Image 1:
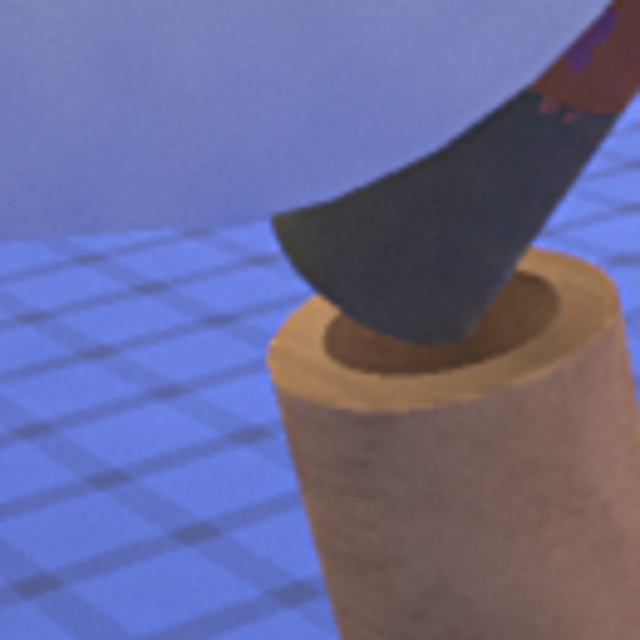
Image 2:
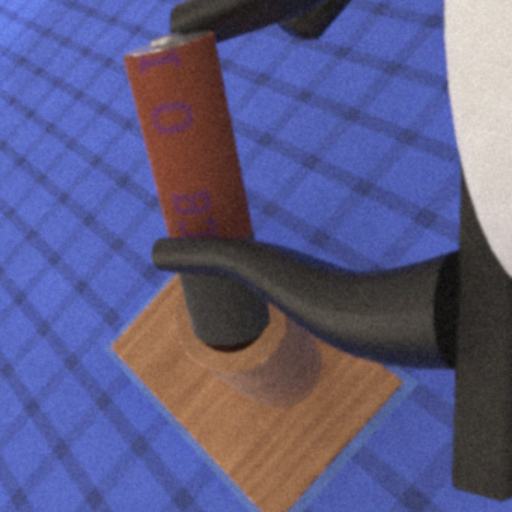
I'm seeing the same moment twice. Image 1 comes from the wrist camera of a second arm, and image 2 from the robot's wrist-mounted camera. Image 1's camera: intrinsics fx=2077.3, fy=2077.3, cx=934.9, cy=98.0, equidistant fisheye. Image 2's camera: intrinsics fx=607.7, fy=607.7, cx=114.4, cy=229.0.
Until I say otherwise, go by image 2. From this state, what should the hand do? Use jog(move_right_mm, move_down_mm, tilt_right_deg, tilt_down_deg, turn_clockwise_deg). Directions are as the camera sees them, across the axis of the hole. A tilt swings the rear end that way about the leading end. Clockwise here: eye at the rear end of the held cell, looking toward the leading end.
jog(-1.7, -4.2, -4, 41, 0)
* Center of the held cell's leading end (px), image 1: (372, 266)
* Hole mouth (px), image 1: (441, 318)
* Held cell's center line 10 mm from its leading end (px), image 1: (437, 168)
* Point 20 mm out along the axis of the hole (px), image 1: (393, 79)
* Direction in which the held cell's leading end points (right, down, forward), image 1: [-0.59, 0.76, 0.27]
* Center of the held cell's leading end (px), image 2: (230, 323)
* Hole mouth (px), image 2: (229, 314)
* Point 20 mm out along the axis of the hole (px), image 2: (204, 288)
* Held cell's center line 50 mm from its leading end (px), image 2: (184, 116)
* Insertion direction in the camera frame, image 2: [0.42, 0.39, 0.82]
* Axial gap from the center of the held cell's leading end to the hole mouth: 5.8 mm
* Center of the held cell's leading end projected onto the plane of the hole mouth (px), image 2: (237, 329)
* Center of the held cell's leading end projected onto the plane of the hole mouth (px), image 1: (387, 334)
